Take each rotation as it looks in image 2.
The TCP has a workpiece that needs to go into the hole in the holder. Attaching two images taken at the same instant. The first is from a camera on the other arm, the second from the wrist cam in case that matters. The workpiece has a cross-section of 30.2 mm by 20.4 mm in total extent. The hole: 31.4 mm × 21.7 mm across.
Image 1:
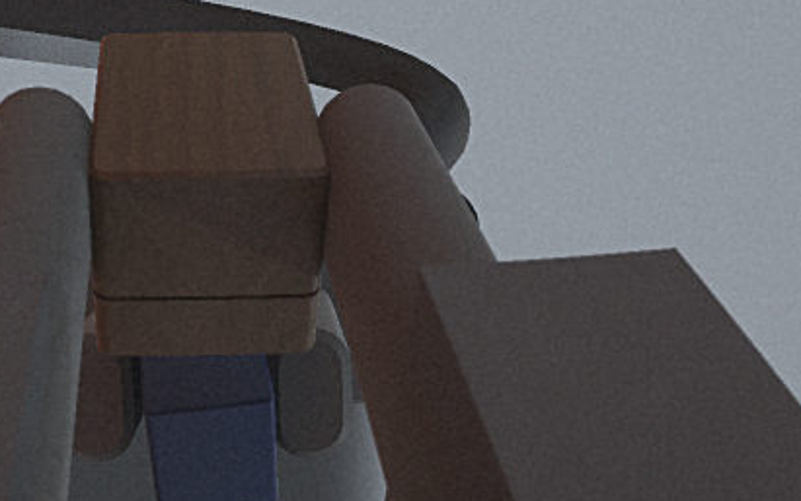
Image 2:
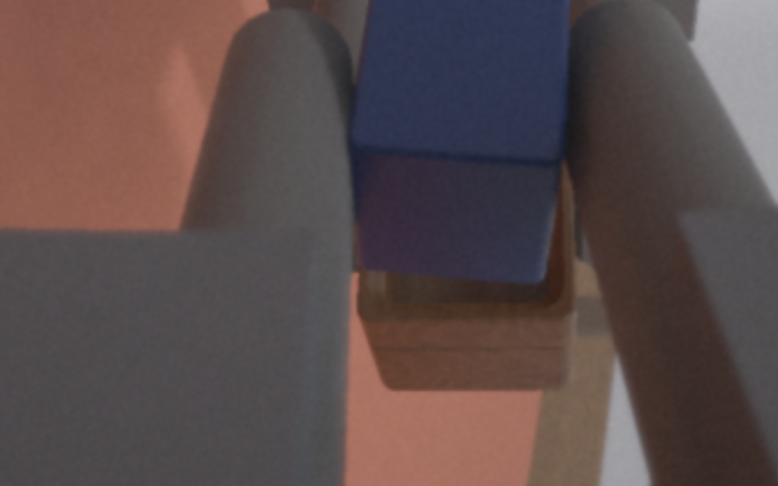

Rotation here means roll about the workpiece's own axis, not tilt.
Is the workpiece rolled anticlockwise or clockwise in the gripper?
clockwise

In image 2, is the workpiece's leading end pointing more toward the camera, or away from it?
away

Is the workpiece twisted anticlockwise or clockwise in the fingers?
clockwise

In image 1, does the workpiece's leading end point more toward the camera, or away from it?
toward
